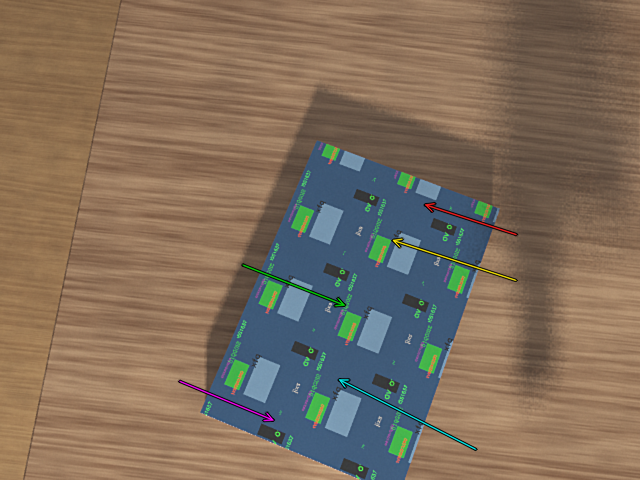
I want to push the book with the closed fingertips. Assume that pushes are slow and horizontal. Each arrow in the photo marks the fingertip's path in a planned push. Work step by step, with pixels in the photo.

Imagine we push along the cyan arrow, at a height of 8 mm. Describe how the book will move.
Center of mass: (354, 309)
Path: (475, 449) to (339, 379)
Looking along the push, its line passes 50 mm left of the center of mass.
Pushing on the left turns it clockwise.
Answer: It slides, and turns clockwise by about 25° (seen from above).
